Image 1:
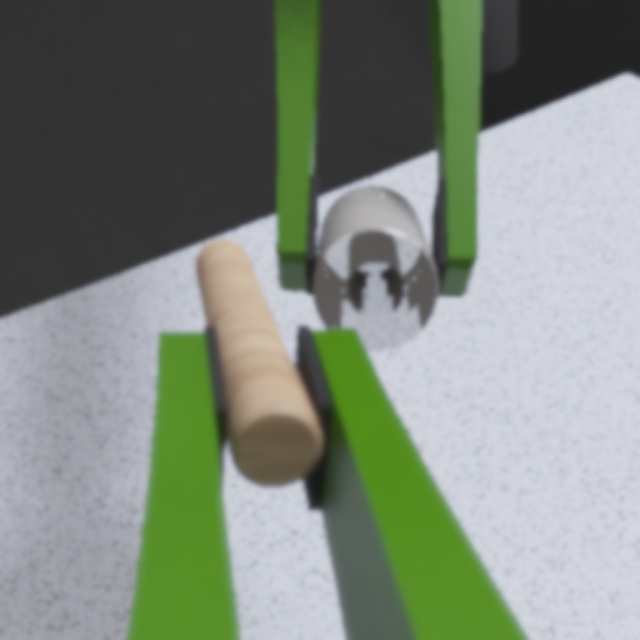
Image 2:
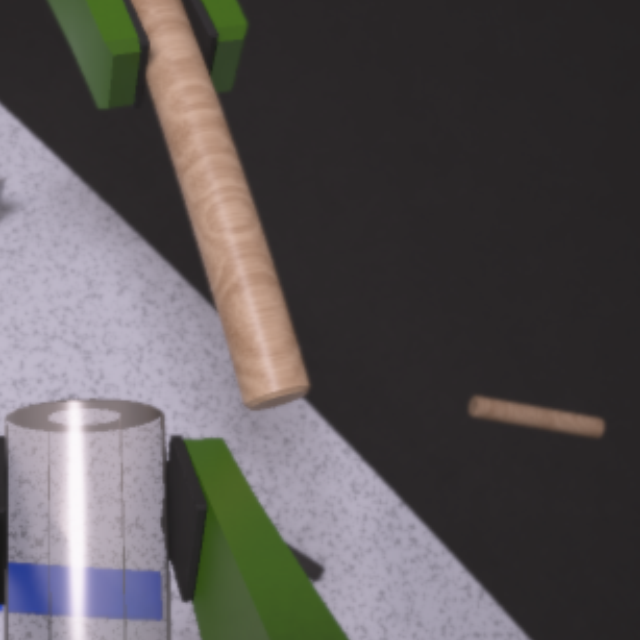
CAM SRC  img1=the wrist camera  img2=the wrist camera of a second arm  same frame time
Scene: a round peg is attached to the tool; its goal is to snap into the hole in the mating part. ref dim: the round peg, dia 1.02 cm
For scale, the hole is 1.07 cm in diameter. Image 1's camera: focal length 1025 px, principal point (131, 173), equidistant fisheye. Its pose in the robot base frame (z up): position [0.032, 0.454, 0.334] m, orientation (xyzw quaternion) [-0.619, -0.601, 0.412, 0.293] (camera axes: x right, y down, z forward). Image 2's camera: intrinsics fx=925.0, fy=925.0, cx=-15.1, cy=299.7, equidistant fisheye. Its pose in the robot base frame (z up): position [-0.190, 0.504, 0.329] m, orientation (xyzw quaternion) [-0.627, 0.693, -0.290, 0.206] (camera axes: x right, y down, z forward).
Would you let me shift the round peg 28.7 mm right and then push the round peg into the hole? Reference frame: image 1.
No. Swing the round peg's back end 11 deg left, pivoting on its leading end. Then make that move, and guide it straight in.
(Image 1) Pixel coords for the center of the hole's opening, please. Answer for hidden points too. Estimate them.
(375, 291)
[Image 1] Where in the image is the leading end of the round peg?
(222, 265)
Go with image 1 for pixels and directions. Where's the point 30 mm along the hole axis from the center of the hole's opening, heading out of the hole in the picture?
(379, 343)
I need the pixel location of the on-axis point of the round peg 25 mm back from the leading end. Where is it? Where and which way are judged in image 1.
(233, 303)
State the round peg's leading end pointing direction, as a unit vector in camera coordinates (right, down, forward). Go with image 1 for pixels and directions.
[0.01, -0.16, 0.99]
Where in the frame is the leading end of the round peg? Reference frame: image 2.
(278, 401)
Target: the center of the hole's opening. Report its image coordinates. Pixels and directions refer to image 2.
(84, 417)
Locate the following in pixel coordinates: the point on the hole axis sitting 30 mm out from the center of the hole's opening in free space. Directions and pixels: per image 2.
(78, 228)
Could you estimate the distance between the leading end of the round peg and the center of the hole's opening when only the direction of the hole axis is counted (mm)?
1.0
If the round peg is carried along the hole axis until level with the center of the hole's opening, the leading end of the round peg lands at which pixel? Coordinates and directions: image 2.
(278, 408)
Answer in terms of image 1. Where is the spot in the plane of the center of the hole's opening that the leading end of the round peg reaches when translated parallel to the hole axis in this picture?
(223, 263)
